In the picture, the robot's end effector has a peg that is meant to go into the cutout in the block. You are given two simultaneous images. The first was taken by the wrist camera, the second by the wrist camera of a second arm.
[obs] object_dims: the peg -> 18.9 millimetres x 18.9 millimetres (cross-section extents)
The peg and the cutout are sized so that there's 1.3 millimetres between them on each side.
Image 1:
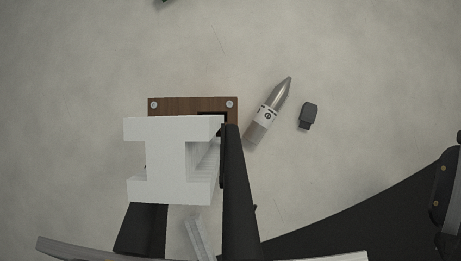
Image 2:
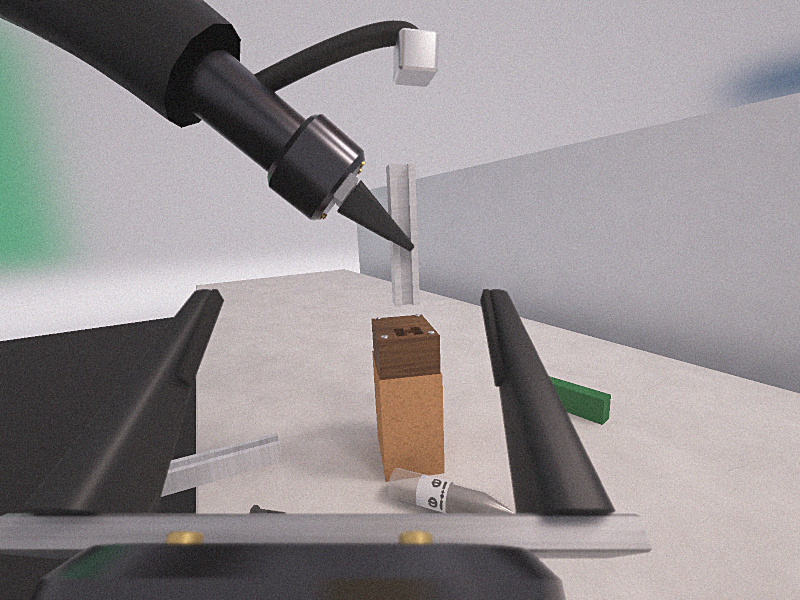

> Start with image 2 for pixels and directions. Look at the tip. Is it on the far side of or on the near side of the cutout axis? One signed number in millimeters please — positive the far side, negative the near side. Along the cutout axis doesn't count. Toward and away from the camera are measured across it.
0.0
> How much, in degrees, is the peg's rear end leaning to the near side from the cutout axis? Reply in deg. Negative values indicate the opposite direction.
0
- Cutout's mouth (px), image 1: (212,126)
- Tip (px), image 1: (208,130)
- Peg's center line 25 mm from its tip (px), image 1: (204,133)
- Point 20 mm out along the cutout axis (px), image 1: (209,128)
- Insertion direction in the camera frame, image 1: [0.00, -0.07, 1.00]
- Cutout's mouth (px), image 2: (408,331)
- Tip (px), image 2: (405,303)
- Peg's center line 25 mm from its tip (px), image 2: (404,272)
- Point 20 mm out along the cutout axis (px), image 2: (407,307)
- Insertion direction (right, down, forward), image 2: [0.05, 0.98, 0.21]
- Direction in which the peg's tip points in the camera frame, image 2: [0.04, 0.97, 0.22]
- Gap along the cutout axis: 23.2 mm
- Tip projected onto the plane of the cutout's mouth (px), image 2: (407,331)
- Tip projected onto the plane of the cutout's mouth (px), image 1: (212,128)
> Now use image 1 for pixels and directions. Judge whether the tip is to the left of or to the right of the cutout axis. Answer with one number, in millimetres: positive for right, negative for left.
-0.1
